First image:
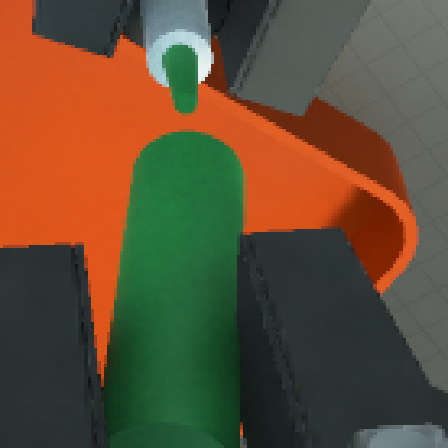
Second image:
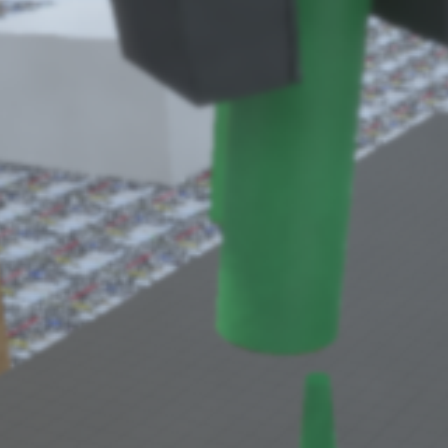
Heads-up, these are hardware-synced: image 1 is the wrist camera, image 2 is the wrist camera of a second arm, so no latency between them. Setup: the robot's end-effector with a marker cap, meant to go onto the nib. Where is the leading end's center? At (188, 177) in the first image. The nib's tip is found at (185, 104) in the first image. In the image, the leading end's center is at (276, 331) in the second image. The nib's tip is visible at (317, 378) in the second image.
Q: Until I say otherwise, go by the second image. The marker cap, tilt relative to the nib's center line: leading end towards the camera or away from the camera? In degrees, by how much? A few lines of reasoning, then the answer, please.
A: Leading end at (276, 331)
30 mm back along its center line: (300, 20)
If it were straight, that would be at (269, 24)
The difference has a component of 4.6 px away from the camera
At about 2.72 px/mm, that's 4.6 / 2.72 = 1.7 mm
Its rear end leans asin(1.7 / 30) = 3° that way, so its leading end points towards the camera
Final answer: 3 degrees towards

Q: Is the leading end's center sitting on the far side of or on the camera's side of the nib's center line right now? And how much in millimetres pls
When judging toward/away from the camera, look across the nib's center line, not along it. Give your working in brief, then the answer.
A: The second image: leading end at (276, 331), nib at (317, 378)
The first image: leading end at (188, 177), nib at (185, 104)
Let g be the gap along the axis, d the offset away from the second image's camera, and s the offset to the right in the second image
s ≈ -3.9 mm
In the second image it looks 4.7 mm out along the axis: 0.88 g + 0.48 d + 0.01 s = 4.7
In the first image it looks -0.8 mm across the axis (right is positive): -0.55 d - 0.84 s = -0.8
Solving: g = 1.3 mm, d = 7.4 mm
Final answer: 7.4 mm to the far side

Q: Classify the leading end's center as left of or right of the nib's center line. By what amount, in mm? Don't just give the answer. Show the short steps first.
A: Leading end at (276, 331), nib at (317, 378)
Gap along the axis ≈ 1.3 mm
Pushed straight on, it lands at (277, 343)
Its miss has a component of 40.0 px left
Scale that way ≈ 10.35 px/mm
Offset = 40.0 / 10.35 = 3.9 mm
Final answer: 3.9 mm left

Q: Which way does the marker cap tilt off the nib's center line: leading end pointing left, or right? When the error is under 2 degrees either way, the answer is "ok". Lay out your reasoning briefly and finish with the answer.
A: Leading end at (276, 331)
30 mm back along its center line: (300, 20)
If it were straight, that would be at (269, 24)
The difference has a component of 31.1 px right
At about 11.37 px/mm, that's 31.1 / 11.37 = 2.7 mm
Its rear end leans asin(2.7 / 30) = 5° that way, so its leading end points left
Final answer: left

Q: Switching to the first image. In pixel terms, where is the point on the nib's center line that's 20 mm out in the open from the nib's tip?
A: (199, 206)

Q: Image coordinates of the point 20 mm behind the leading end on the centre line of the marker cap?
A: (179, 288)

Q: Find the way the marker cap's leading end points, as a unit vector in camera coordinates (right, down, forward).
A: [0.10, -0.51, 0.85]

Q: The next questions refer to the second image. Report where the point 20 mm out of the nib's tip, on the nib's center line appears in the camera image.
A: (316, 175)

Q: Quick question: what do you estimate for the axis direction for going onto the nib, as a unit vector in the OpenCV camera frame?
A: [0.04, 0.87, 0.49]

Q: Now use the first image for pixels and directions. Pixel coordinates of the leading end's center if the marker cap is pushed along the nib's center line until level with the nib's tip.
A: (187, 171)
